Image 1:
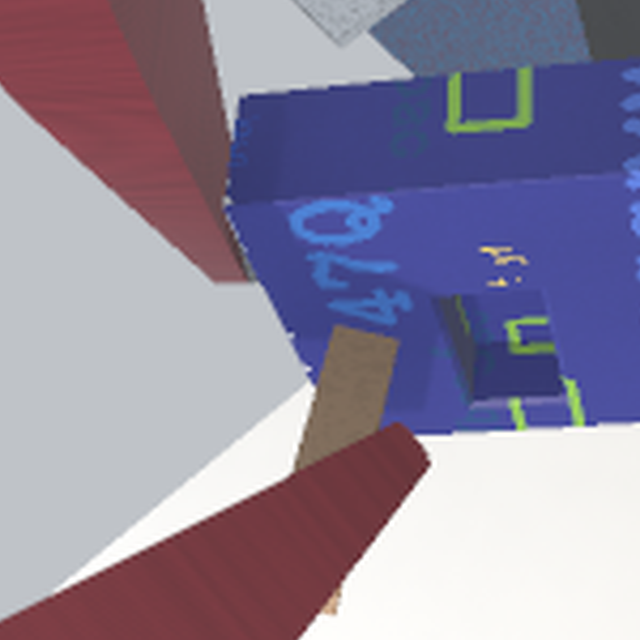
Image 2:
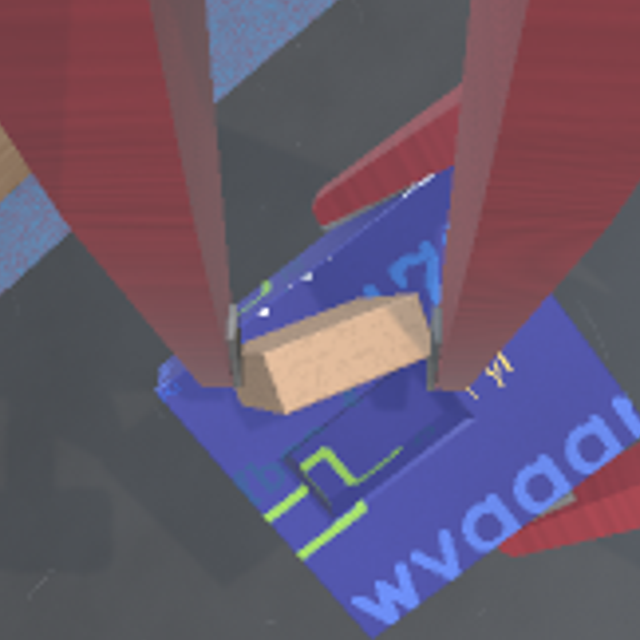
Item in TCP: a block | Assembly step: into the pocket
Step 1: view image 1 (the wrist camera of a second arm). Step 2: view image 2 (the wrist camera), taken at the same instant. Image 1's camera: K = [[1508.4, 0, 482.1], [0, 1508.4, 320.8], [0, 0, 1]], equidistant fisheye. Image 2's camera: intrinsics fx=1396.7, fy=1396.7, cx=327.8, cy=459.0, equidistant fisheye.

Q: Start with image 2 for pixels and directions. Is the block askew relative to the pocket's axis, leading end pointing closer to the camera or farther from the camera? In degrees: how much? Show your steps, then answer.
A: Leading end at [299, 351]
20 mm back along its center line: [338, 352]
If it were straight, that would be at [307, 388]
The difference has a component of 23.7 px closer to the camera
At about 7.71 px/mm, that's 23.7 / 7.71 = 3.1 mm
Its tail end leans asin(3.1 / 20) = 9° that way, so its leading end points farther from the camera
Final answer: 9° farther
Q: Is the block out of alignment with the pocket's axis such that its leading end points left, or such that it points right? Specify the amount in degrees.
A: 14° left
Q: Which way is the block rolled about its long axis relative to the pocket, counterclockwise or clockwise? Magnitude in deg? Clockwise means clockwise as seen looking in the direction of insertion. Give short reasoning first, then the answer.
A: Across its leading end, its midline runs from [289, 324] to [308, 377]
Matched to the pocket, that would run from [281, 329] to [316, 372]
So it's rolled about 20° clockwise
Final answer: 20° clockwise
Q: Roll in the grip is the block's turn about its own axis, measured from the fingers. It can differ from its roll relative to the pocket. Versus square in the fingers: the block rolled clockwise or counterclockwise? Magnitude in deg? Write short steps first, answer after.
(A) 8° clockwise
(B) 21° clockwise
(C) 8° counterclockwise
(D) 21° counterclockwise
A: Across its leading end, its midline runs from [289, 324] to [308, 377]
Square in the fingers, that would run from [299, 323] to [298, 379]
So it's rolled about 21° counterclockwise
Final answer: D
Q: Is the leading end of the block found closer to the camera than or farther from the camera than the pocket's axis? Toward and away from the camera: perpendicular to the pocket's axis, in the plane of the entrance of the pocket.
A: Closer
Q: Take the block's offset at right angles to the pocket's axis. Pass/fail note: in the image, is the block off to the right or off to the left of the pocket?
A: Off to the left
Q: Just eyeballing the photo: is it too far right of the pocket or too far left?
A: It's too far left.
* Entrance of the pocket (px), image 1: [504, 352]
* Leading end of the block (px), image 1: [355, 391]
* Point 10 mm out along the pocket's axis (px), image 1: [503, 424]
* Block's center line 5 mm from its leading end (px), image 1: [347, 419]
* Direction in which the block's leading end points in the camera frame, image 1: [0.12, -0.66, 0.75]
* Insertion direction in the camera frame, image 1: [0.03, -0.84, 0.54]
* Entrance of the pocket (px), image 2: [376, 440]
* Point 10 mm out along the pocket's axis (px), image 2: [384, 461]
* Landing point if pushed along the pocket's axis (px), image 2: [297, 344]
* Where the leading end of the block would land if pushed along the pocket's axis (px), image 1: [357, 362]
